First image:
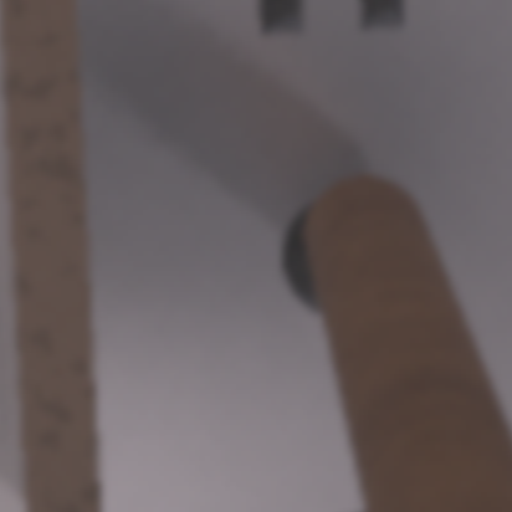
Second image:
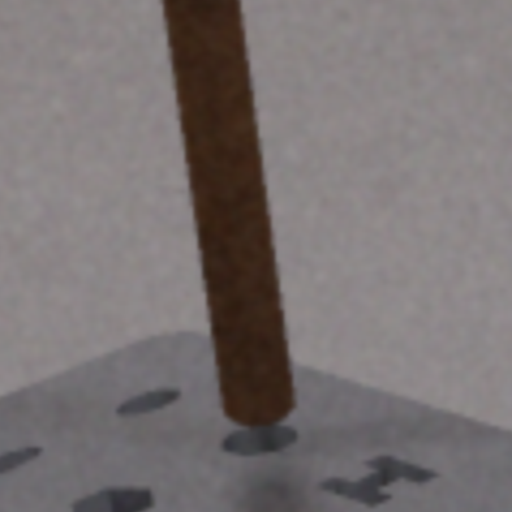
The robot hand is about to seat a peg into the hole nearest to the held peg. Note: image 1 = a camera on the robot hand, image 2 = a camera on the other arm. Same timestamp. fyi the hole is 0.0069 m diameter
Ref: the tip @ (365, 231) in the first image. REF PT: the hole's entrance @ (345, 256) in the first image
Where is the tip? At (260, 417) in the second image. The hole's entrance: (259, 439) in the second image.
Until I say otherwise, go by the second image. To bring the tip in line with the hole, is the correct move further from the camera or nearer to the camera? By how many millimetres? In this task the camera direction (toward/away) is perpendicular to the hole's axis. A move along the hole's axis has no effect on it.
further, 2.1 mm

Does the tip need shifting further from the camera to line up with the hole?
yes

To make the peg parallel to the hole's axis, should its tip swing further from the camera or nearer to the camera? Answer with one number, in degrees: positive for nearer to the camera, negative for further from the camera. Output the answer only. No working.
-2

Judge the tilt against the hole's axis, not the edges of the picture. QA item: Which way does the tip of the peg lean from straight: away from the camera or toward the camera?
The tip leans 2° toward the camera.

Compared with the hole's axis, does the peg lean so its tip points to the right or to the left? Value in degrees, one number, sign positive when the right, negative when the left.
-1
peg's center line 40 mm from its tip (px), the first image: (443, 482)
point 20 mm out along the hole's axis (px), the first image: (388, 356)
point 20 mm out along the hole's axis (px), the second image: (224, 227)
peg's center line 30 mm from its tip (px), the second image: (213, 84)
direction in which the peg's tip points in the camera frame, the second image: [0.07, 0.90, 0.43]
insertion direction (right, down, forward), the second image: [0.08, 0.88, 0.46]
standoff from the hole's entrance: 3.0 mm
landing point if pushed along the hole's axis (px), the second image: (266, 447)
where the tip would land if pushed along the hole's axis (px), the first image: (359, 219)
